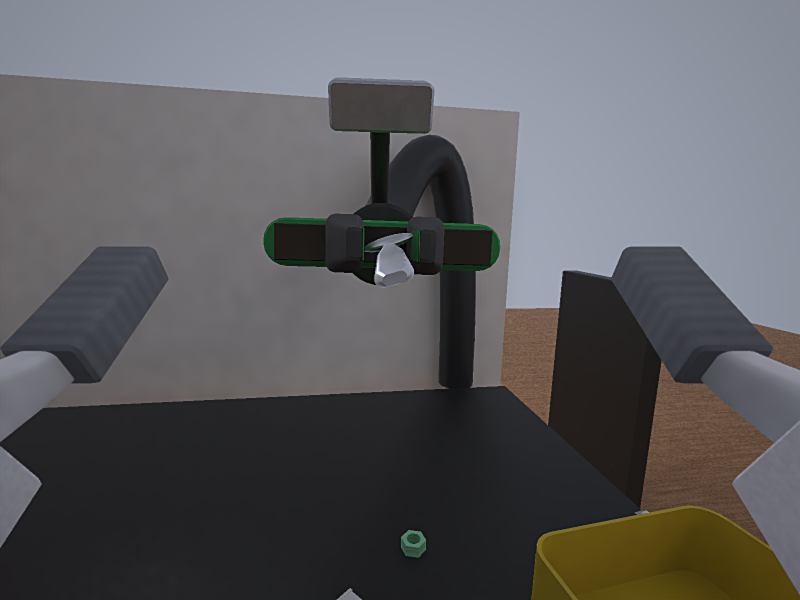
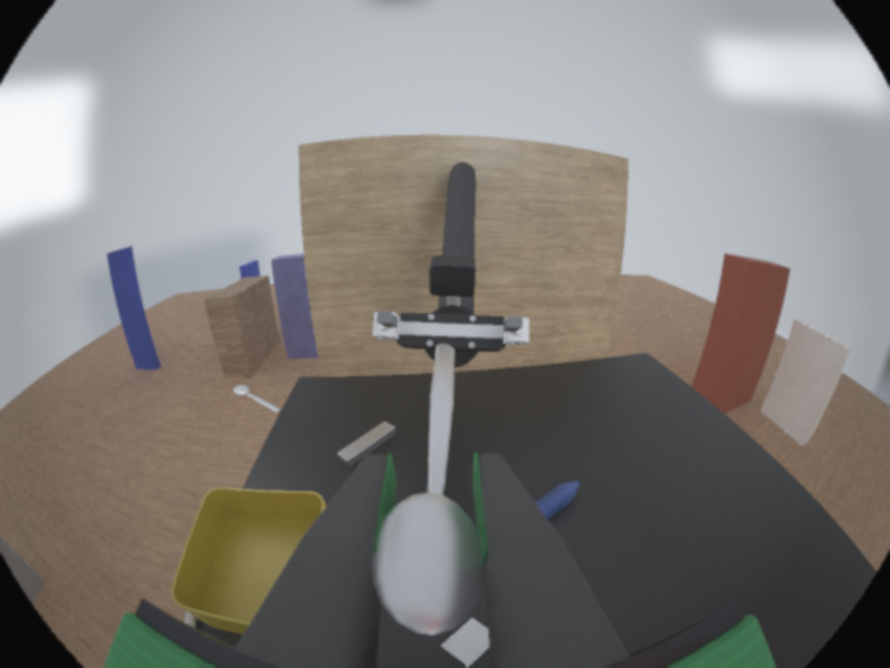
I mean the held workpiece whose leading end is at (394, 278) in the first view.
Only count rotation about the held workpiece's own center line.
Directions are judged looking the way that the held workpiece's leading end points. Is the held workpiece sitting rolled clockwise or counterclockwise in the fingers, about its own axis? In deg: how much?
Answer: 18.2 degrees clockwise
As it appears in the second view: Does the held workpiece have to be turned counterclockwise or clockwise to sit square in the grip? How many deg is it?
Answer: 18.2 degrees counterclockwise
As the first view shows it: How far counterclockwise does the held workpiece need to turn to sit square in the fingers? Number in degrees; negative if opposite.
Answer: -18.2
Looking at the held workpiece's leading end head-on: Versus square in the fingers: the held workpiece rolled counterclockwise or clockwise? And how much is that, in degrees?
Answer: 18.2 degrees counterclockwise
